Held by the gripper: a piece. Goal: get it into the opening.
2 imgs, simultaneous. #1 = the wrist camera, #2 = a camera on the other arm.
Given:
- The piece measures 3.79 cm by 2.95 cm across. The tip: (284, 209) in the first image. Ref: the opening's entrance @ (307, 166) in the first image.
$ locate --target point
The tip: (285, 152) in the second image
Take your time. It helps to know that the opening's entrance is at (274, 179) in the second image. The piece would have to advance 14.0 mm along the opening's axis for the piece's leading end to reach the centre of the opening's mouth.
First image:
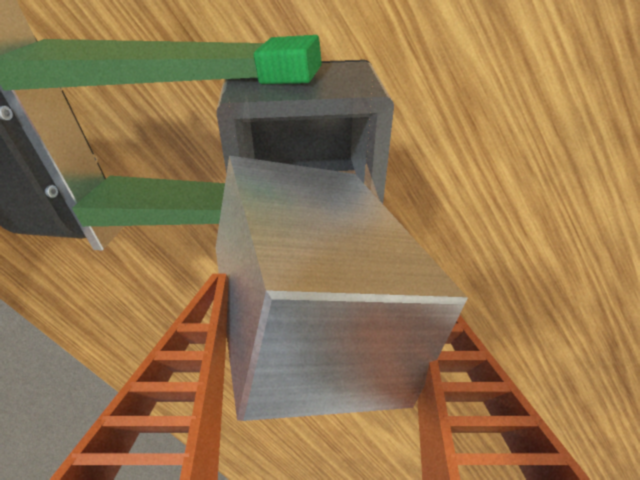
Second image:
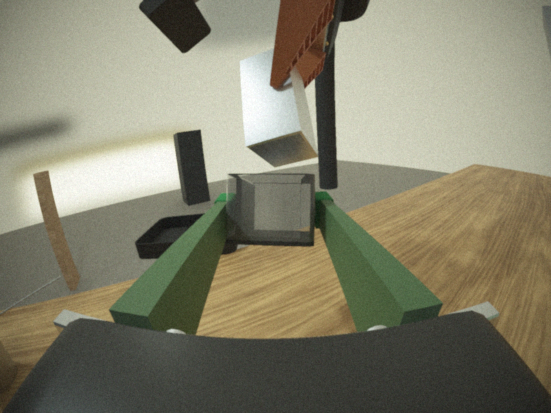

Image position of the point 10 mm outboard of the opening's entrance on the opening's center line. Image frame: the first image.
(310, 183)
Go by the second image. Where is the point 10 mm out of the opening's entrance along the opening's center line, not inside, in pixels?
(275, 162)
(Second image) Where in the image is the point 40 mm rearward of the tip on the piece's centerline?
(277, 95)
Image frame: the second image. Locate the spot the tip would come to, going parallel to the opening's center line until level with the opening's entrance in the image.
(285, 177)
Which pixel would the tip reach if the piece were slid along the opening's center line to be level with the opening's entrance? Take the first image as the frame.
(283, 184)
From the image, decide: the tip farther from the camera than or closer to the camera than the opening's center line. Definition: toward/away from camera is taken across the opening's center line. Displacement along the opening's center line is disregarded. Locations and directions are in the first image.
Farther
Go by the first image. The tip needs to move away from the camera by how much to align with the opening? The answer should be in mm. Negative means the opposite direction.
-6.1
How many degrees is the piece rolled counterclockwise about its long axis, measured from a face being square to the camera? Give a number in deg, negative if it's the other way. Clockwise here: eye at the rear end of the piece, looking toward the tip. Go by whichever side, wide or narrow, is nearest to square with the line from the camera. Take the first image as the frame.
-34
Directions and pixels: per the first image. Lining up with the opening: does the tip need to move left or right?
Right
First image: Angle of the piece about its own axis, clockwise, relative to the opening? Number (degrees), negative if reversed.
16
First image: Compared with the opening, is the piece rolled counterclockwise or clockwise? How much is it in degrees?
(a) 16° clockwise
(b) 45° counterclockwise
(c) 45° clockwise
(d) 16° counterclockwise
a
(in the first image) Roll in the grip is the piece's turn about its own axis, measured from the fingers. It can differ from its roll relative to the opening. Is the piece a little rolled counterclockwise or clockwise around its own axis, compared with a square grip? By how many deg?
Clockwise, 14°
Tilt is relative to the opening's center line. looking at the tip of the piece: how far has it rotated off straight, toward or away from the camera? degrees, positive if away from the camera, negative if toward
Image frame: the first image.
+8°
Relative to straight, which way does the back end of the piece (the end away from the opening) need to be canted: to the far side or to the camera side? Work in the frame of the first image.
Far side
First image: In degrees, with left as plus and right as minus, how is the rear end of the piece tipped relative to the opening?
-11°
